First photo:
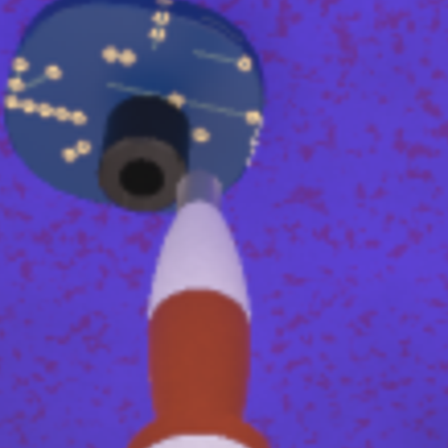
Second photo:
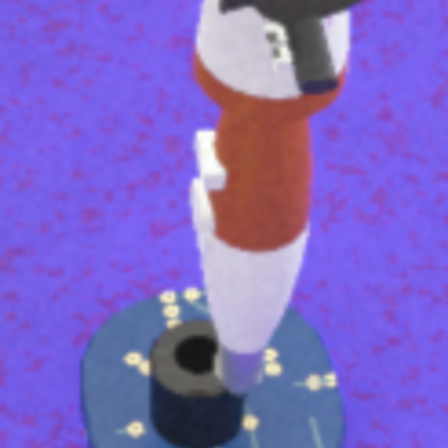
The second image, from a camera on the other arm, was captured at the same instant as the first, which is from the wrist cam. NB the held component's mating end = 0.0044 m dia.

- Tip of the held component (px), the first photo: (199, 177)
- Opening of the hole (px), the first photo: (142, 178)
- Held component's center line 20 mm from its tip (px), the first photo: (199, 296)
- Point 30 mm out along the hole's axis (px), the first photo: (117, 371)
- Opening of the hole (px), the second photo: (198, 354)
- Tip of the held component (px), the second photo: (238, 386)
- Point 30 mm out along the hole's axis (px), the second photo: (203, 131)
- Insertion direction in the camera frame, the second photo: [-0.06, 0.66, 0.75]
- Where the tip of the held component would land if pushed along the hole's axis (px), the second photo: (238, 396)
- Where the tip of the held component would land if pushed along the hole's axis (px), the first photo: (199, 168)

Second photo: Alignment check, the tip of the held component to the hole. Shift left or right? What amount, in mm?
3.8 mm left

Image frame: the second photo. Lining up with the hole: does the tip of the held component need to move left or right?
Left

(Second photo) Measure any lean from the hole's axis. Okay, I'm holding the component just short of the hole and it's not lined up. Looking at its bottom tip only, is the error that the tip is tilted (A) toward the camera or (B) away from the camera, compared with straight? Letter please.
B

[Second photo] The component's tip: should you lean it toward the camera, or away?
toward

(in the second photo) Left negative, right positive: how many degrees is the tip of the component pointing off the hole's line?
-1.9°

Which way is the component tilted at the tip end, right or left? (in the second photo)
Left

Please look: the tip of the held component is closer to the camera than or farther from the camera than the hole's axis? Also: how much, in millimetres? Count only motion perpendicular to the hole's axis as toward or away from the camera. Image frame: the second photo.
4.8 mm closer

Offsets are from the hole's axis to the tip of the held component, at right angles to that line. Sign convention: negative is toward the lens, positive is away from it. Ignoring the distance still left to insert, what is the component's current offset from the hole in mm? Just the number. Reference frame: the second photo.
-4.8
